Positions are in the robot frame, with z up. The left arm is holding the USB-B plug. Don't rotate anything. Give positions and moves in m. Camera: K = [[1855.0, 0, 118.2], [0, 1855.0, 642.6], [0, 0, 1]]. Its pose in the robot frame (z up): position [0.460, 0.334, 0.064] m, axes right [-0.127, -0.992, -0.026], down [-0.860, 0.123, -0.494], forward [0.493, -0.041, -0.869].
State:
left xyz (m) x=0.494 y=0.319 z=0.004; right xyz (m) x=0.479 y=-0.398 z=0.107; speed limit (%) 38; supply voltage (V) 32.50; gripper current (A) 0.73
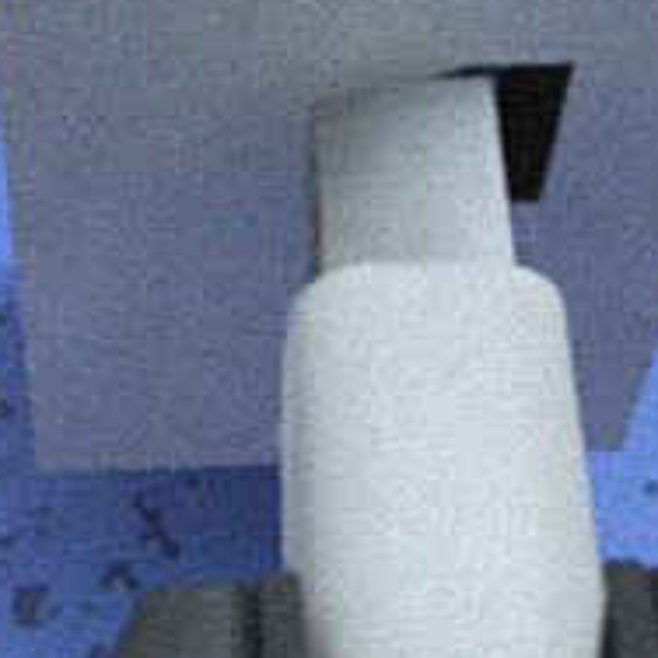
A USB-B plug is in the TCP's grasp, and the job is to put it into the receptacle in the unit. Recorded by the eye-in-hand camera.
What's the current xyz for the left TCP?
x=0.494 y=0.319 z=0.004
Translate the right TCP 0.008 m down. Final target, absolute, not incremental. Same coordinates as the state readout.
x=0.479 y=-0.398 z=0.099
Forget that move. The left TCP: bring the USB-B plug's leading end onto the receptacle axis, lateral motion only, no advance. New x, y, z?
x=0.494 y=0.316 z=0.004
